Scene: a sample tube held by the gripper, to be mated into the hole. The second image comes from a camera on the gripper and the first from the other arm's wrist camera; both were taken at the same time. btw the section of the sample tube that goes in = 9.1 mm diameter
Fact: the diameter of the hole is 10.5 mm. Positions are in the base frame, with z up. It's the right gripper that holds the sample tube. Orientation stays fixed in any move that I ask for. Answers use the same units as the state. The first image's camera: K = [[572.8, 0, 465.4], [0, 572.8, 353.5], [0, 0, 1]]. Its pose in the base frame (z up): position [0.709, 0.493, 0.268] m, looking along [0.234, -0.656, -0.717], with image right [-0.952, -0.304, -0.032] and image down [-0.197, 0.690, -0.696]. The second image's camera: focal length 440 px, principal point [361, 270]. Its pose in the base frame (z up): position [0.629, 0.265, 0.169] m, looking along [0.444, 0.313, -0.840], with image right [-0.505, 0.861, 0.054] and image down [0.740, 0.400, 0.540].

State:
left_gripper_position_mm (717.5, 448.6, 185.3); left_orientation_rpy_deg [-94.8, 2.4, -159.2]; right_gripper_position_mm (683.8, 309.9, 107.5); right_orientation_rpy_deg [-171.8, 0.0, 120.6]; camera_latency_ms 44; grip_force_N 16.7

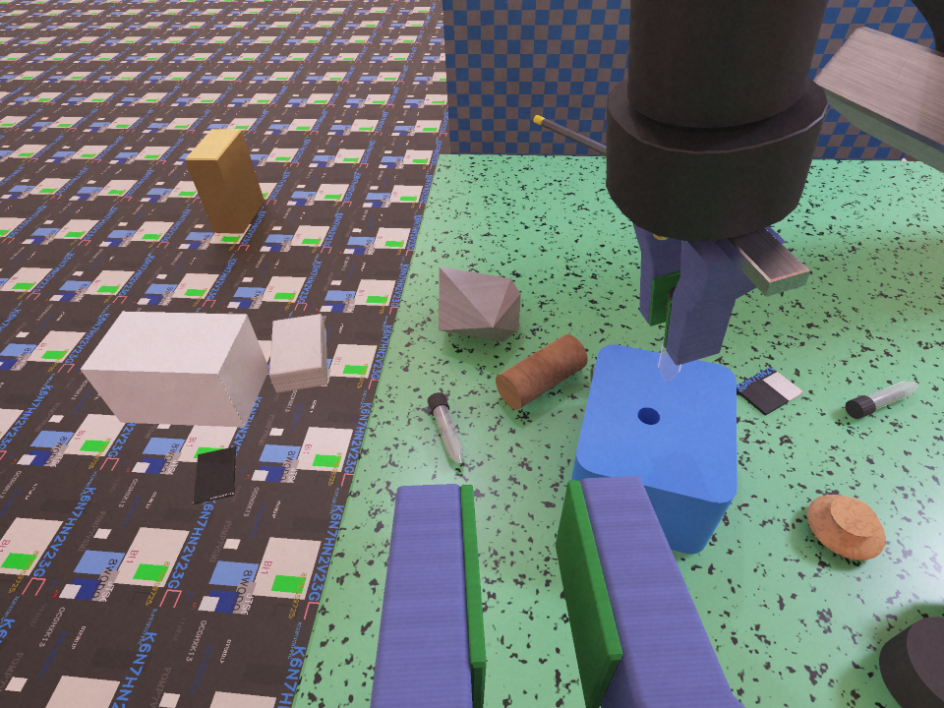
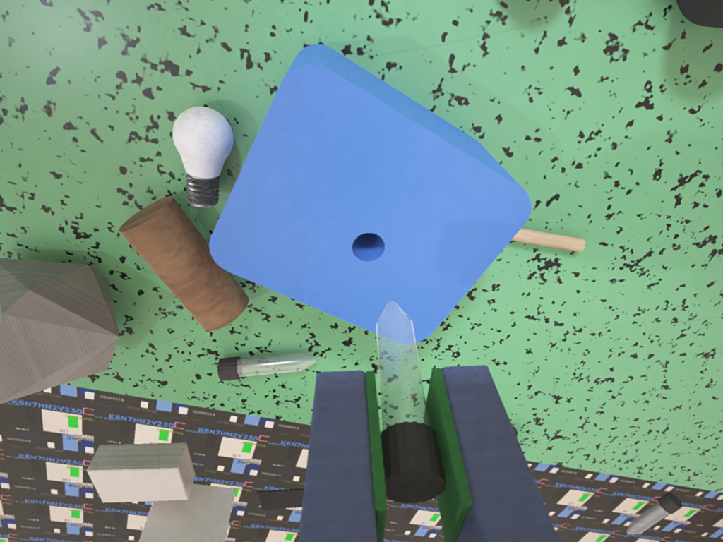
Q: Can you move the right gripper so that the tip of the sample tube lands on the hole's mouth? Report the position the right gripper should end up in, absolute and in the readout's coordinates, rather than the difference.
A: (685.9, 306.4, 77.4)
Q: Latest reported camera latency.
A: 44 ms
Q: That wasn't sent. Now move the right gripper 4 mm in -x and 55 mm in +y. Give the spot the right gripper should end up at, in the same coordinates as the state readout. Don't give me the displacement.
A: (679.8, 364.9, 107.5)
